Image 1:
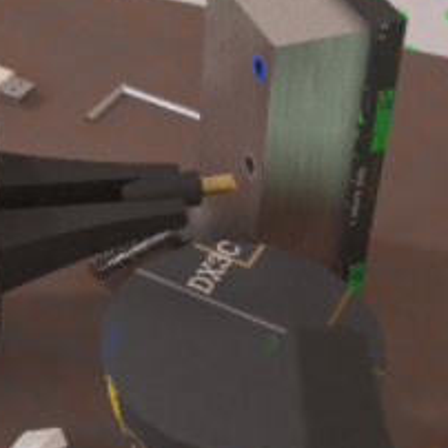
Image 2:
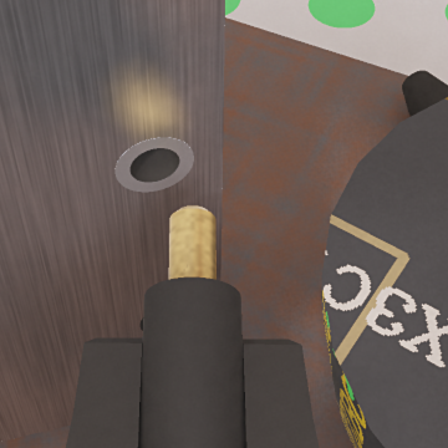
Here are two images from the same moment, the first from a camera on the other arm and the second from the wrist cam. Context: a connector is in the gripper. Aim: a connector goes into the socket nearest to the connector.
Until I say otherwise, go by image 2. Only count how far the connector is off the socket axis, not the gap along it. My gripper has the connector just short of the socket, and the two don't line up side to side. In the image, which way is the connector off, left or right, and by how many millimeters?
Right, 2.6 mm

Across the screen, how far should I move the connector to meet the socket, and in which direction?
2.6 mm to the left

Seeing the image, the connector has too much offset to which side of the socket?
The right

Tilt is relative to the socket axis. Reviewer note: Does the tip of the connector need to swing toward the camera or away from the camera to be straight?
The tip needs to swing 5° away from the camera.

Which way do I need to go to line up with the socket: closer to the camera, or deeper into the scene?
Closer to the camera.

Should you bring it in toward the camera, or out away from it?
In toward the camera

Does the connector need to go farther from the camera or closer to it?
Closer to the camera, by 3.2 mm.

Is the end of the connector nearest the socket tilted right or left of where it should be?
right

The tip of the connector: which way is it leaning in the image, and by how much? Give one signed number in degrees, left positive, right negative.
-16°

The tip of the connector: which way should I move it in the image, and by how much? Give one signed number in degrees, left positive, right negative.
16°
